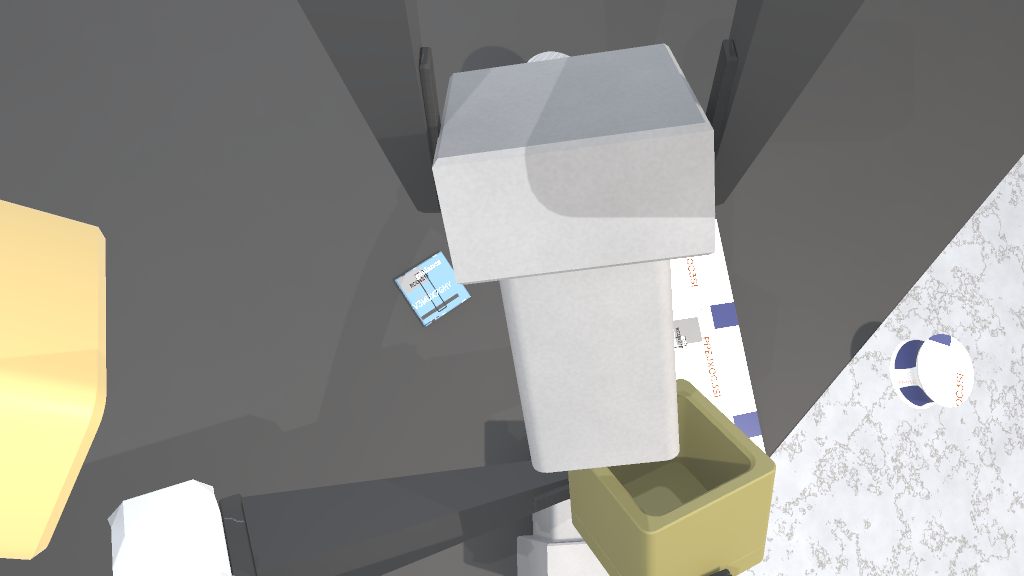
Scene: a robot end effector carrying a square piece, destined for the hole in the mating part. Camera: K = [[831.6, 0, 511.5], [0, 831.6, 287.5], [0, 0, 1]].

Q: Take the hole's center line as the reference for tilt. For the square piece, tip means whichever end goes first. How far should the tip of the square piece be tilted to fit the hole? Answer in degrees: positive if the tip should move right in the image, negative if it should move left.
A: -3°
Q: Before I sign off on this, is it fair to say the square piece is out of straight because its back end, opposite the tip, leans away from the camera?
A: Yes
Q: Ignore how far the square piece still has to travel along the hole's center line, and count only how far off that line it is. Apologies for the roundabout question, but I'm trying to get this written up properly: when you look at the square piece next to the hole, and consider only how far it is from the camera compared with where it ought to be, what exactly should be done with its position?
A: Move it farther from the camera
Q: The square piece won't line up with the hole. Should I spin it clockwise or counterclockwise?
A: Spin it 27° counterclockwise.
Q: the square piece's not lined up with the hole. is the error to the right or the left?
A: to the left
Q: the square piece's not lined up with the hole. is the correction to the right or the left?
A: to the right
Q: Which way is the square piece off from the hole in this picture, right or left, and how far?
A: Left, 15.2 mm
